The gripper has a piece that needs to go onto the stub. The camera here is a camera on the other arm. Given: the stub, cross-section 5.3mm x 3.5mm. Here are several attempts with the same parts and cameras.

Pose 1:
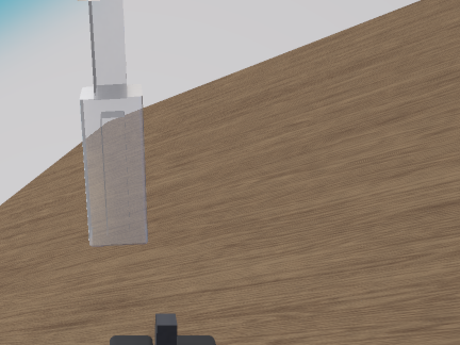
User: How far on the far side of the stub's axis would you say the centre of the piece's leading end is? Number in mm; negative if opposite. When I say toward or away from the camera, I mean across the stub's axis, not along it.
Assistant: 1

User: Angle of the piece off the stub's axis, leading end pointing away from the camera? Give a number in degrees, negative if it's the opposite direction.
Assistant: 0

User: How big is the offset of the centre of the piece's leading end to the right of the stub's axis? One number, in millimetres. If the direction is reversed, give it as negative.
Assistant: -8
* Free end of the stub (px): (166, 319)
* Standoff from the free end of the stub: 15 mm

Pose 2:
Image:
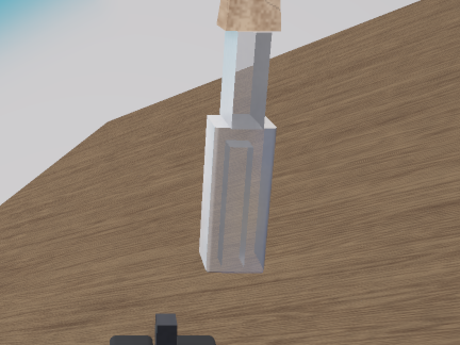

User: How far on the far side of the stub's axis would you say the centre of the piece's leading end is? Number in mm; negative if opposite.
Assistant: 2

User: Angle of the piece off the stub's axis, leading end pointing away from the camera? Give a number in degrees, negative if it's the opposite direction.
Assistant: -1

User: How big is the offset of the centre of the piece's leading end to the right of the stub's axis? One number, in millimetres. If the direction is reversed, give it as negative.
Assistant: 11
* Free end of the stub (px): (166, 319)
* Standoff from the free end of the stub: 10 mm

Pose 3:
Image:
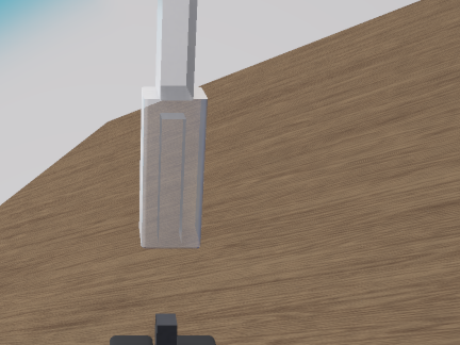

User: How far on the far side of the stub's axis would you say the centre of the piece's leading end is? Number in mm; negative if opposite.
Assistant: 0

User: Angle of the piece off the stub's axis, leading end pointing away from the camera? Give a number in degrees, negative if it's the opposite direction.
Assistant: 0

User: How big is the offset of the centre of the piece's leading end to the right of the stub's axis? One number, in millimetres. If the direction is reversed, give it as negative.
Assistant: 0
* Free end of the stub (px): (166, 319)
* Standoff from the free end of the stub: 15 mm

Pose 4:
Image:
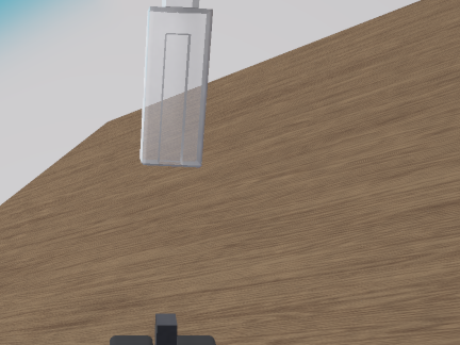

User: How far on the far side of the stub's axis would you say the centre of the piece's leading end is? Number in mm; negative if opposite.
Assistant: 3

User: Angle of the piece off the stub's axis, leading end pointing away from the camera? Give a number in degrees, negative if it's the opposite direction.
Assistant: -8

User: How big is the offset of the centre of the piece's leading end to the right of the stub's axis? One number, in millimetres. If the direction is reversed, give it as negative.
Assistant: 0
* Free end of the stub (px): (166, 319)
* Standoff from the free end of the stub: 26 mm

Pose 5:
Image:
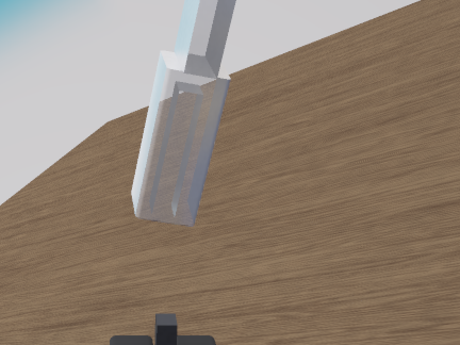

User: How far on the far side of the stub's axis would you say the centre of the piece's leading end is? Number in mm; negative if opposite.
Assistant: -1

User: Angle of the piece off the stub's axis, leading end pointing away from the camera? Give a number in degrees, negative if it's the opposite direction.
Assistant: 5

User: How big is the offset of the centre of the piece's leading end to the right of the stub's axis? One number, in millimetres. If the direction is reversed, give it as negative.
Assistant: -1
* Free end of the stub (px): (166, 319)
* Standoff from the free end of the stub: 20 mm

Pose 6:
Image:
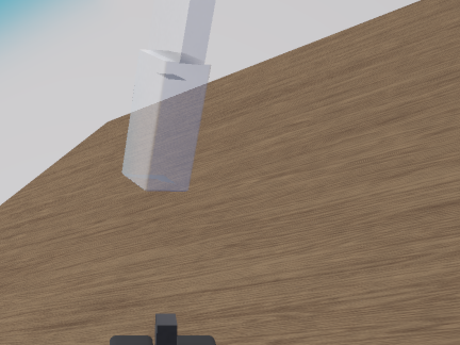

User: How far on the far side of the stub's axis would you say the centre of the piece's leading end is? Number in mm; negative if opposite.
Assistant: 29

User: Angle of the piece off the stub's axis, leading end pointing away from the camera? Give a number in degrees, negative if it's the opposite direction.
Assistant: 0

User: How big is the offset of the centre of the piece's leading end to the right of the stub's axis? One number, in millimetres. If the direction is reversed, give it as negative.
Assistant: -3
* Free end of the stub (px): (166, 319)
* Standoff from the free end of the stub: 17 mm

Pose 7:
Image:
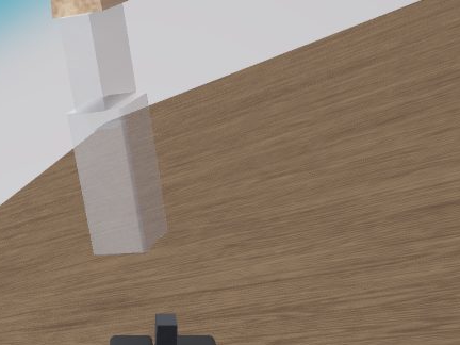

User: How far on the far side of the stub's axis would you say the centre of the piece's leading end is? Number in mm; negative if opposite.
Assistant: 1

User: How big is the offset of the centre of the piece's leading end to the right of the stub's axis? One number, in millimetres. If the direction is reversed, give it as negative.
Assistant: -6
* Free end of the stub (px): (166, 319)
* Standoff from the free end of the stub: 13 mm

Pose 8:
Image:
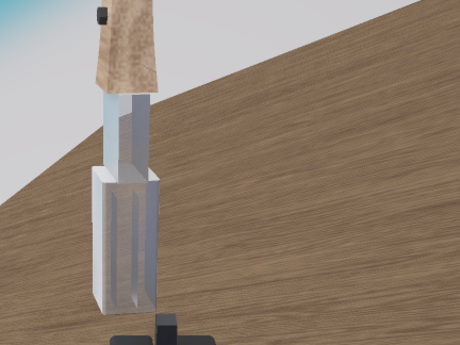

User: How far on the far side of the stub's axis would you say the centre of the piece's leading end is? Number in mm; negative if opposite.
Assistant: 6

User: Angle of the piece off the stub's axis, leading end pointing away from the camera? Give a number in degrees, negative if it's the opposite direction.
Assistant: 0

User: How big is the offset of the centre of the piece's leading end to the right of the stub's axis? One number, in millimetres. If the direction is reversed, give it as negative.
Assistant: -8
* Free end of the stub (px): (166, 319)
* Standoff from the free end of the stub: 1 mm
